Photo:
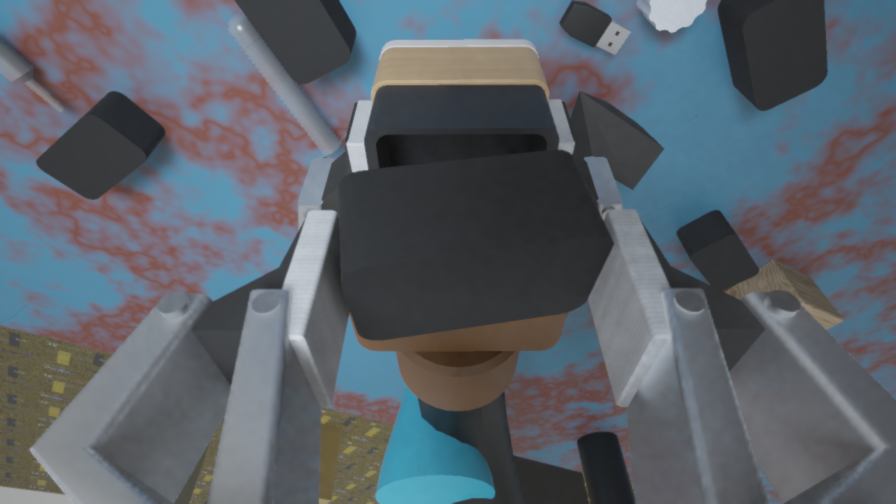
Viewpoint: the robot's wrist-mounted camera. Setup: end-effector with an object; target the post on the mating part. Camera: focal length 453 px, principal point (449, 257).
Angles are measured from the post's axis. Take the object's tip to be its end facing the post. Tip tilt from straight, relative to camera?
9.4° toward the camera.
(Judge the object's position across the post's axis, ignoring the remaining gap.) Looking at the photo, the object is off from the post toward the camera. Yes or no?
Yes
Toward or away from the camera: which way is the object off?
Toward the camera
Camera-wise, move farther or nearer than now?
Farther
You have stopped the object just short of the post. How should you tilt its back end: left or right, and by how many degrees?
Left, 9.4°
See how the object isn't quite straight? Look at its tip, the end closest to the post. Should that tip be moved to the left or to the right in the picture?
Right
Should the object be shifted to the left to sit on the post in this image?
No
